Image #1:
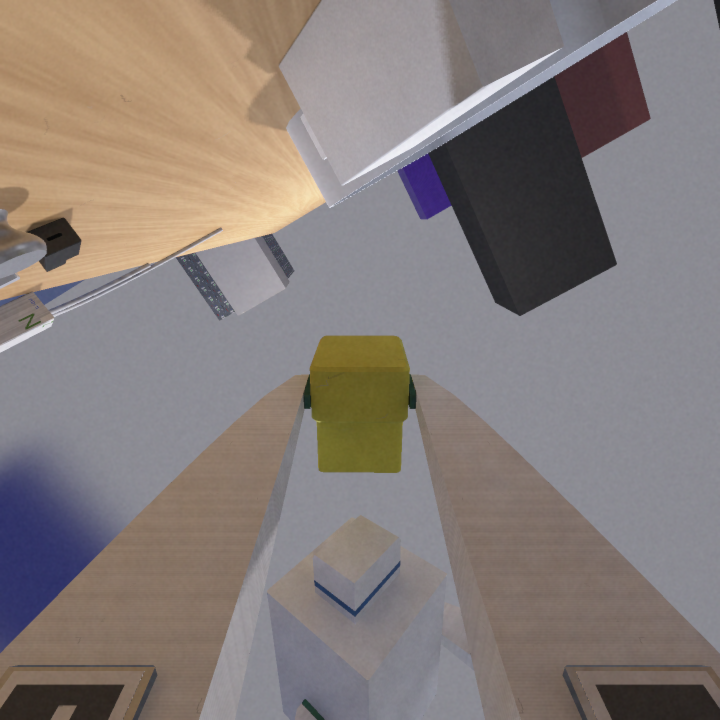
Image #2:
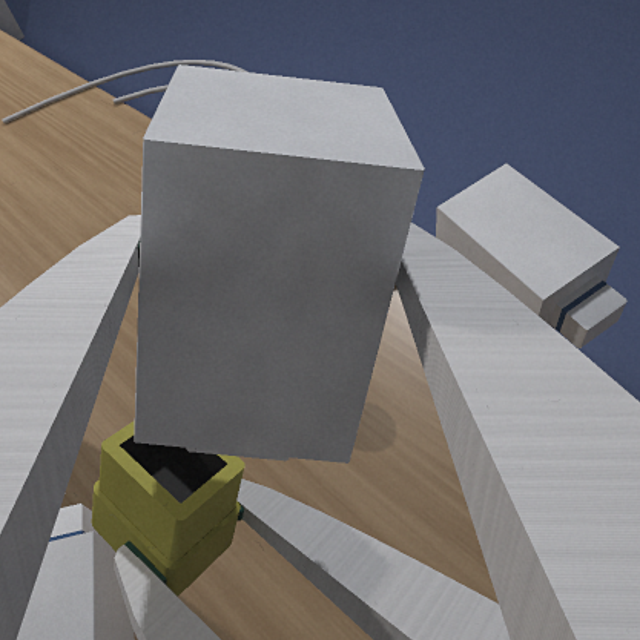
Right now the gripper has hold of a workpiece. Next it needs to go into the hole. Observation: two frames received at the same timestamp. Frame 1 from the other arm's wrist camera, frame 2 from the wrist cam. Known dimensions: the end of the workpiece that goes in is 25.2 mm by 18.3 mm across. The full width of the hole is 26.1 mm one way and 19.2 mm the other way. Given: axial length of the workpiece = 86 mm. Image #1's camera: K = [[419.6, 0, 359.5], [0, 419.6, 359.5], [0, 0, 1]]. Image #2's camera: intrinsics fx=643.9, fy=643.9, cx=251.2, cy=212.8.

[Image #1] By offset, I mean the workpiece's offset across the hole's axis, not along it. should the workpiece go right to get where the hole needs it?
yes

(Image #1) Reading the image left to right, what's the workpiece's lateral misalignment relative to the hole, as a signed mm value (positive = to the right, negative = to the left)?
-1 mm

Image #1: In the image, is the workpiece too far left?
Yes

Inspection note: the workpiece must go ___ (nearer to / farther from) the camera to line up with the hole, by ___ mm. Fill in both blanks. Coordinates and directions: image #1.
Farther from, 20 mm

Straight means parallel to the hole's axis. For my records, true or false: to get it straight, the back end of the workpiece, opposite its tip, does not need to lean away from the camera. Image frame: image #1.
True
